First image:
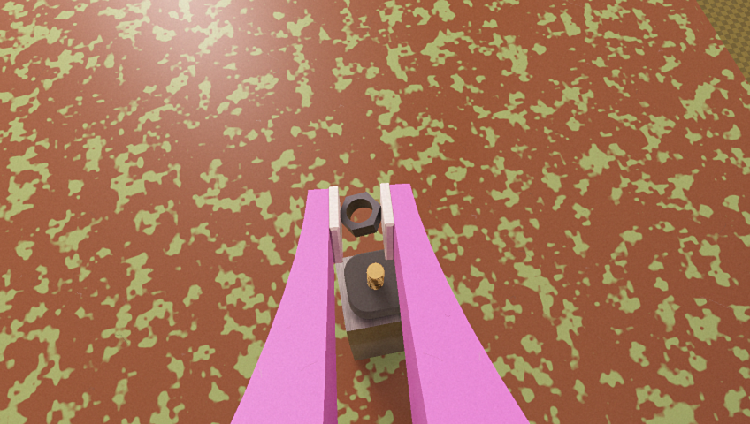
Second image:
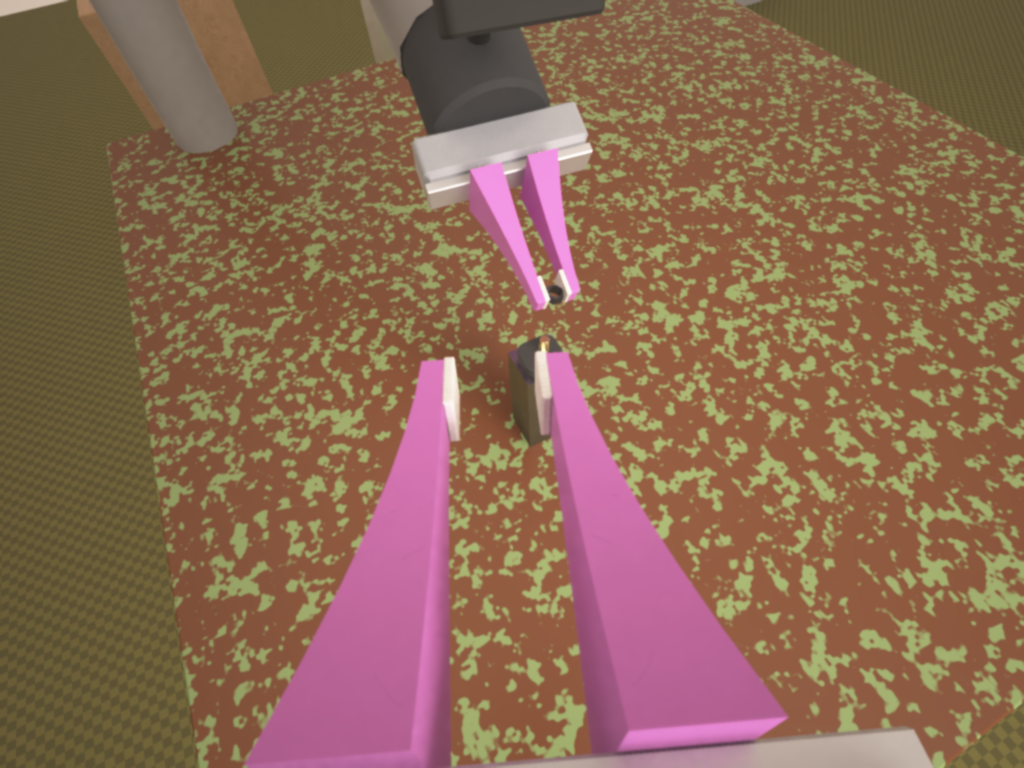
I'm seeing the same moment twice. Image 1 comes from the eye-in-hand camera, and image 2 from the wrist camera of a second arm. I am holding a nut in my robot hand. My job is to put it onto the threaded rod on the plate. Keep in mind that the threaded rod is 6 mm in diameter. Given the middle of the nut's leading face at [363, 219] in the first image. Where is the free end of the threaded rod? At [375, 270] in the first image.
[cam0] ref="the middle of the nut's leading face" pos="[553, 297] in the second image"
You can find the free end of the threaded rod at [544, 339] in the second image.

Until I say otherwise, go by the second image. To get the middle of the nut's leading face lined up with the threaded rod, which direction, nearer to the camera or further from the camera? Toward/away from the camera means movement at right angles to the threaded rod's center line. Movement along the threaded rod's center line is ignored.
Nearer
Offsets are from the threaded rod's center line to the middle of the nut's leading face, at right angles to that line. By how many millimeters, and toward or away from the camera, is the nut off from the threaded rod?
1.2 mm away from the camera.
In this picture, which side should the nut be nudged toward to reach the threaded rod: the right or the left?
It should be nudged toward the left.
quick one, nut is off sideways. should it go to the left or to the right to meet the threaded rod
to the left
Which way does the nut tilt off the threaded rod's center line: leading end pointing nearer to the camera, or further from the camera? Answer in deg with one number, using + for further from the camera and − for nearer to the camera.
-3.6
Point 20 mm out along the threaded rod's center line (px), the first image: [375, 248]
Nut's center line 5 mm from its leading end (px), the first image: [359, 210]
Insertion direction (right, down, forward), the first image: [0.00, 0.45, 0.89]
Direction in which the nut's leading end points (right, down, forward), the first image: [0.17, 0.44, 0.88]
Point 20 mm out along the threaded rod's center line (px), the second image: [546, 320]
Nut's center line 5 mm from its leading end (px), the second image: [555, 291]
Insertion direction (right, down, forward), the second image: [0.01, 0.48, 0.88]
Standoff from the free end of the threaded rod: 40.1 mm
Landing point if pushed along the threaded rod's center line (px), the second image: [549, 337]
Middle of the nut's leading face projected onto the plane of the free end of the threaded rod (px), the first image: [366, 271]
